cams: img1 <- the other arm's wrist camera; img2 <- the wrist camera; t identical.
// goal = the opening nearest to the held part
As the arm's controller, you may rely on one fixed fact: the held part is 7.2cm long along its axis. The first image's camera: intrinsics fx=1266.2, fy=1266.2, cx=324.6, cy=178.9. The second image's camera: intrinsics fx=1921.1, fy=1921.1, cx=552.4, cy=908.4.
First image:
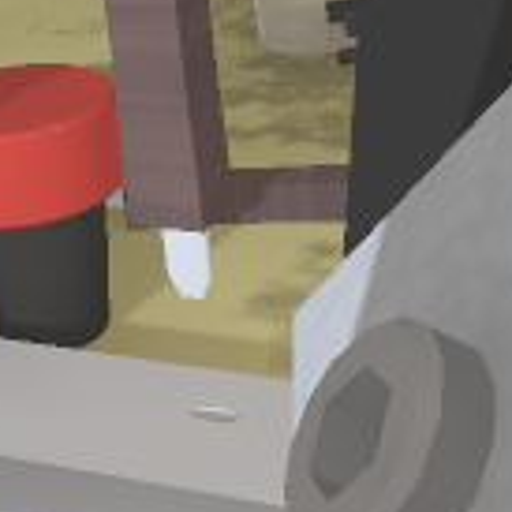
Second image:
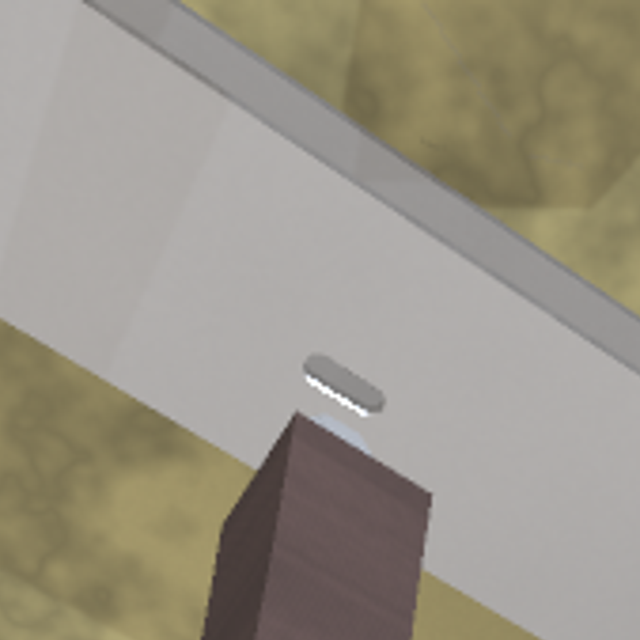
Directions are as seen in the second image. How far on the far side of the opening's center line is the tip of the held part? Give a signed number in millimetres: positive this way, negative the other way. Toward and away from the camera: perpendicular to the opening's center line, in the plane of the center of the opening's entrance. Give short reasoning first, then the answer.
The second image: tip at (340, 428), opening at (344, 385)
The first image: tip at (193, 296), opening at (214, 414)
Let g be the gap along the axis, d the offset away from the second image's camera, and s the offset to the right in the second image
s ≈ 0.2 mm
In the second image it looks 3.0 mm out along the axis: 0.41 g + 0.91 d = 3.0
In the first image it looks 15.9 mm out along the axis: 0.82 g + 0.57 d + 0.05 s = 15.9
Solving: g = 24.9 mm, d = -7.9 mm
So: -7.9

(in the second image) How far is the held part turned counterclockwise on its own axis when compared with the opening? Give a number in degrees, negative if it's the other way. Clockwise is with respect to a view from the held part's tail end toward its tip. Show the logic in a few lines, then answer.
Across its tip, its midline runs from (320, 415) to (360, 440)
Matched to the opening, that would run from (320, 415) to (360, 440)
So it's rolled about 0°
So: 0

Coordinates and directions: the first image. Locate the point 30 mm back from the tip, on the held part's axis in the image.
(167, 87)

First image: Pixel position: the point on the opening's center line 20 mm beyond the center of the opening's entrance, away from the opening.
(200, 298)

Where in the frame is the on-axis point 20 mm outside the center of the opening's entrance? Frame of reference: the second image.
(326, 493)

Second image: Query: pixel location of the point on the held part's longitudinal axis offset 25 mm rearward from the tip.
(311, 602)

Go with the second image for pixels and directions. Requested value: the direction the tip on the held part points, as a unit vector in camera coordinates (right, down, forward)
[-0.01, -0.63, 0.78]

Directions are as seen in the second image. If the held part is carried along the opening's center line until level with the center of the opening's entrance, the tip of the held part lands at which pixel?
(361, 297)

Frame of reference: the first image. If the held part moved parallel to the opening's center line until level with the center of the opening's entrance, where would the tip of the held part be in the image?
(212, 447)
